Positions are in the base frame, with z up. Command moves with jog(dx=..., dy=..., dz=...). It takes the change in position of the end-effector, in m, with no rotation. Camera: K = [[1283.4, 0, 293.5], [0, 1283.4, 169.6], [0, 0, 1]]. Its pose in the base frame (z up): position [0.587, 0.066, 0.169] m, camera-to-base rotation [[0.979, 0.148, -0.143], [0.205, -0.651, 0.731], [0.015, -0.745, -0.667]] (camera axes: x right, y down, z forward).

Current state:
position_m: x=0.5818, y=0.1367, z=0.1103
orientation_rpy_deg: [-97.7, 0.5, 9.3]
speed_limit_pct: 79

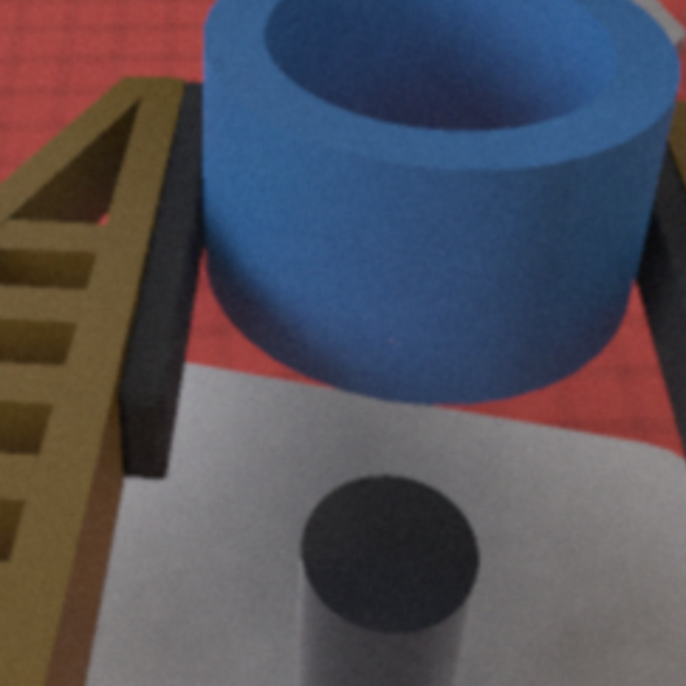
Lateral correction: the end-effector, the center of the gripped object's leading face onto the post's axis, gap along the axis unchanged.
jog(dx=0.0008, dy=-0.0031, dz=0.0000)

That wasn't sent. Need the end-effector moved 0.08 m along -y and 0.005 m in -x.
jog(dx=-0.0050, dy=-0.0800, dz=0.0000)
